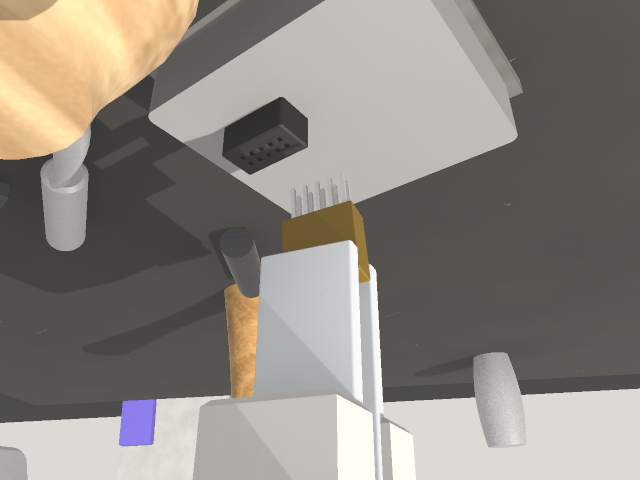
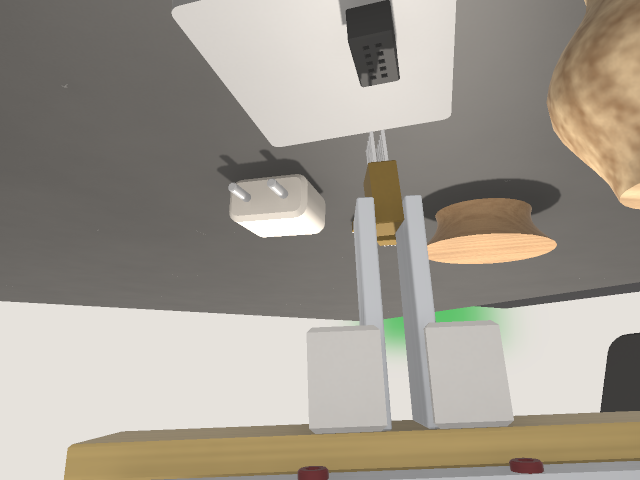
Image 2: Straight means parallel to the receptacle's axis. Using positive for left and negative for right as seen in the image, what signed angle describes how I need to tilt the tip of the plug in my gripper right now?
-2°
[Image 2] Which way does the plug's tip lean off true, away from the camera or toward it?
Toward
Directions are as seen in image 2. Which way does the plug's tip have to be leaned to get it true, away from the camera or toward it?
Away
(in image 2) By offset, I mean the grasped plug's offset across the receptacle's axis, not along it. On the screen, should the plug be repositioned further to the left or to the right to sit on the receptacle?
It should be repositioned further to the right.
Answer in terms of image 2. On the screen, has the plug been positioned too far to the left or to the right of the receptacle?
It has been positioned too far to the left.
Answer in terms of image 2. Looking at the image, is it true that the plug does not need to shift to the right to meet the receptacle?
No
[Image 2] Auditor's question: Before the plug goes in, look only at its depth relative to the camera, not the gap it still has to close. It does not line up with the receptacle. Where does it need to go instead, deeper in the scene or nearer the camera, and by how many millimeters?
Nearer the camera, 12.3 mm
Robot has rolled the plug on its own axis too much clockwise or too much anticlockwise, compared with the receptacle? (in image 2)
clockwise
